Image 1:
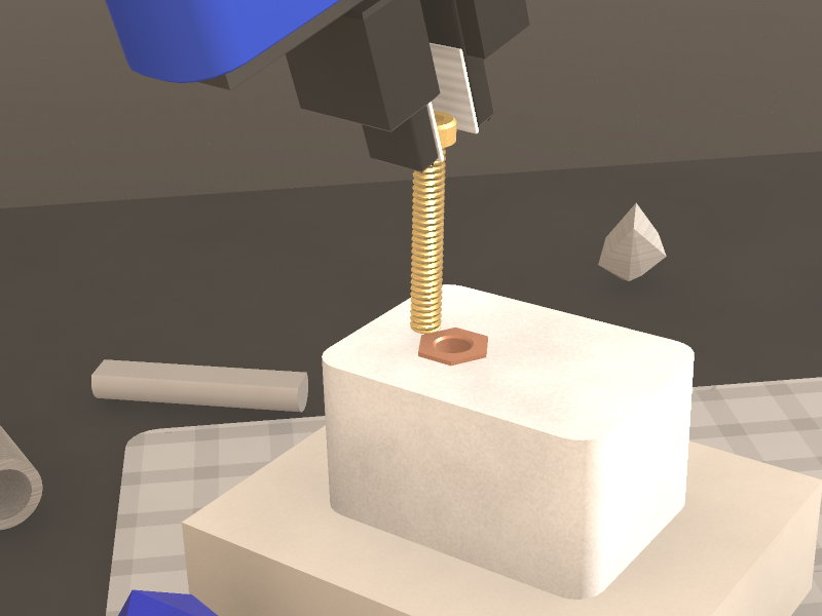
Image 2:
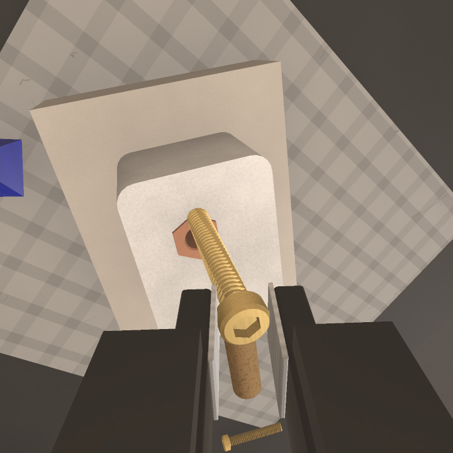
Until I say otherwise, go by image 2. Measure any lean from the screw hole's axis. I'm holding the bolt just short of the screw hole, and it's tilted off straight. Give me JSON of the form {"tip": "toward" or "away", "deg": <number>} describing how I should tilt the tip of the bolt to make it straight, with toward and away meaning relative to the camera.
{"tip": "away", "deg": 3}
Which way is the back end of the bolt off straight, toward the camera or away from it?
Away from the camera, by 3°.
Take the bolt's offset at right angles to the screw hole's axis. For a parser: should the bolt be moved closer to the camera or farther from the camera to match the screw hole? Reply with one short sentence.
It should be moved farther from the camera.
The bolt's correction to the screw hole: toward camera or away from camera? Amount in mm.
Away from camera, 8.9 mm.
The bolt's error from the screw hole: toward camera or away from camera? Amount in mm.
Toward camera, 8.9 mm.
